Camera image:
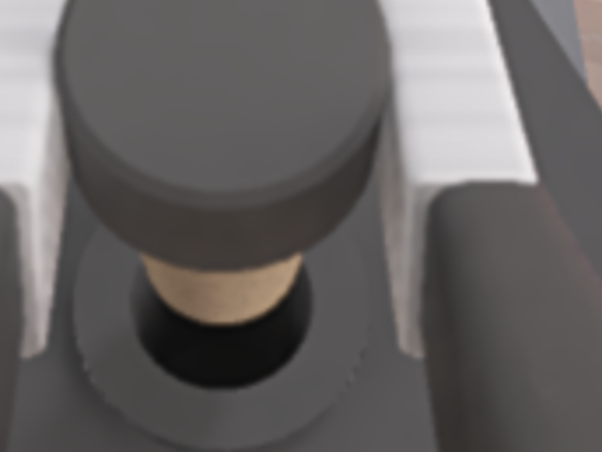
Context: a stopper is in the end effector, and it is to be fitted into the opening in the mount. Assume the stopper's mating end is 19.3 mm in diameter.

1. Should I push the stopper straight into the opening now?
Yes. It's lined up and straight, so guide it straight in.
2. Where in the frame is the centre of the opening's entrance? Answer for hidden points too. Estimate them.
(221, 300)
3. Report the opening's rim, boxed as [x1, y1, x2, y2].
[130, 215, 313, 390]
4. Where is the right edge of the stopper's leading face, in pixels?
(299, 248)
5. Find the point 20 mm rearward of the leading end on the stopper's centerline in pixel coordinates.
(221, 164)
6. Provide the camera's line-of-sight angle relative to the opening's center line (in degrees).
20
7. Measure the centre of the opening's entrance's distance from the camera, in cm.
19.6 cm
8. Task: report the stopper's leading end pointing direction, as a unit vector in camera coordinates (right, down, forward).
[0.00, 0.52, 0.85]
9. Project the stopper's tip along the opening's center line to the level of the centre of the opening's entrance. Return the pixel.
(221, 300)
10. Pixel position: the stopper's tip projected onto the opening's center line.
(221, 248)
